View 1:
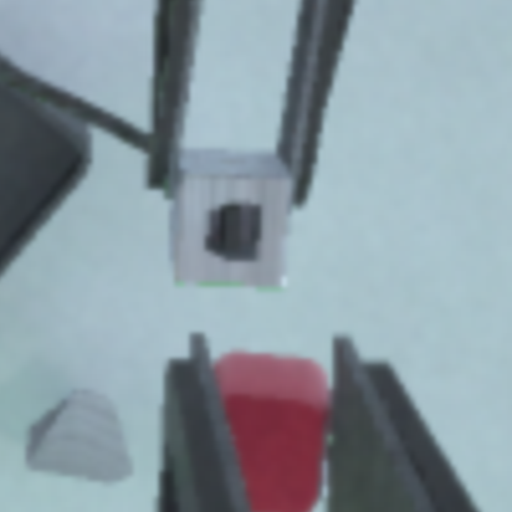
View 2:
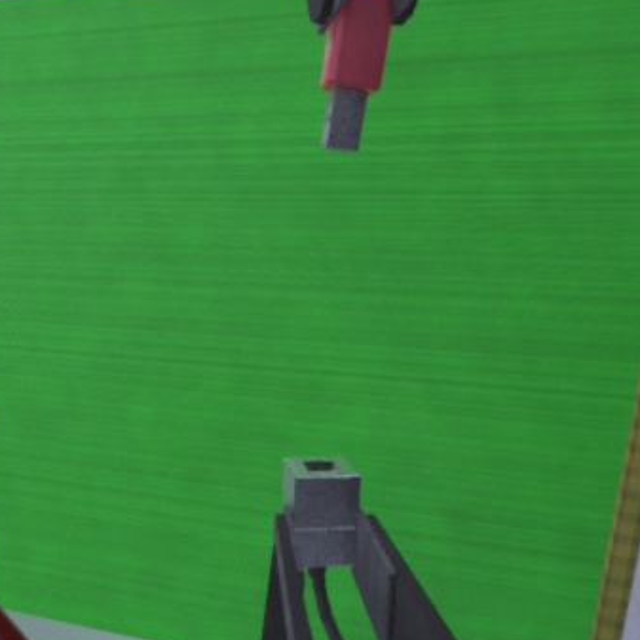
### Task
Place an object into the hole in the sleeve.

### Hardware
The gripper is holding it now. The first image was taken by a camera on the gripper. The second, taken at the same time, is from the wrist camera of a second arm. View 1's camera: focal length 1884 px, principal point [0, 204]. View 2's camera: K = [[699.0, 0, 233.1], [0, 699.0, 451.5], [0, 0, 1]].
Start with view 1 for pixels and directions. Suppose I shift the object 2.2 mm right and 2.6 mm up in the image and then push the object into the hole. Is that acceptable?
No. Swing the object's rear end 6° right and 5° down in the image, pivoting on its tip. Then make that move, and push it straight in.
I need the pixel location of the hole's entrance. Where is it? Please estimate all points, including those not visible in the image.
[233, 231]
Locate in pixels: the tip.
[267, 393]
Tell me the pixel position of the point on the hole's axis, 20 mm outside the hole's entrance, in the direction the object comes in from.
[245, 261]
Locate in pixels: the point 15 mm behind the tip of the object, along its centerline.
[265, 423]
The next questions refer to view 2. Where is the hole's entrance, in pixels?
[320, 465]
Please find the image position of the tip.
[339, 149]
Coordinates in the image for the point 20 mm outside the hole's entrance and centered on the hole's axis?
[323, 386]
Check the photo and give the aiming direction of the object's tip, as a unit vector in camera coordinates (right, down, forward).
[-0.12, 0.93, 0.35]
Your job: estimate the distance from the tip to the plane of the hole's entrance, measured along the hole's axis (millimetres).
73.2 mm
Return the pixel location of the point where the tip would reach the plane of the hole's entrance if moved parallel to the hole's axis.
[326, 462]
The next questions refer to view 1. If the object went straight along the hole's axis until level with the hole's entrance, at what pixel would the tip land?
[217, 249]
